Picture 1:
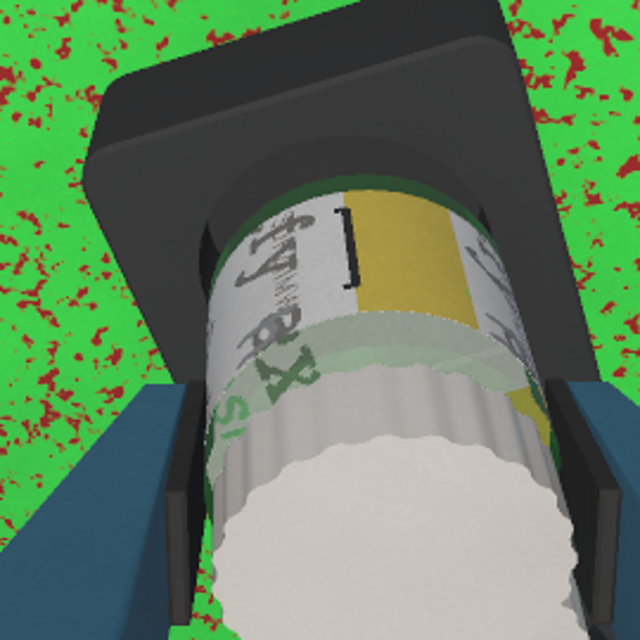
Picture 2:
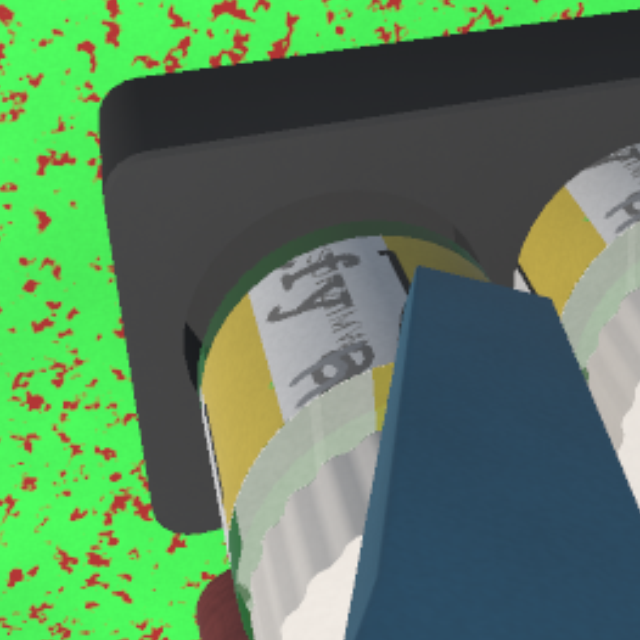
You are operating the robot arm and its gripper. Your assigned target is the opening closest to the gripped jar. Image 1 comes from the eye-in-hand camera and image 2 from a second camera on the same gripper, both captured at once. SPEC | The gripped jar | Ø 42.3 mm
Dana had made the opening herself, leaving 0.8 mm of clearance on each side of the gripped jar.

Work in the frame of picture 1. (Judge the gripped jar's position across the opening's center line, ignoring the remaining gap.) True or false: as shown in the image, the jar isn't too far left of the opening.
True

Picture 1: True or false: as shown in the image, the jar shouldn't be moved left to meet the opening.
False

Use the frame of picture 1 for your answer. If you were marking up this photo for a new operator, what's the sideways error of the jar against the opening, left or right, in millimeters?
Right, 1.3 mm

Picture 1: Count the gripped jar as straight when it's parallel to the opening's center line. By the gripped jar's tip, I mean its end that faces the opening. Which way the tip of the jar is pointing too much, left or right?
It points too much to the left.

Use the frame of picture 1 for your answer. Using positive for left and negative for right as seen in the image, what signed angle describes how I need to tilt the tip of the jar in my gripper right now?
-2.1°

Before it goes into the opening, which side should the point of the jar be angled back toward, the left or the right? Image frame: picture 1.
It should be angled back toward the right.
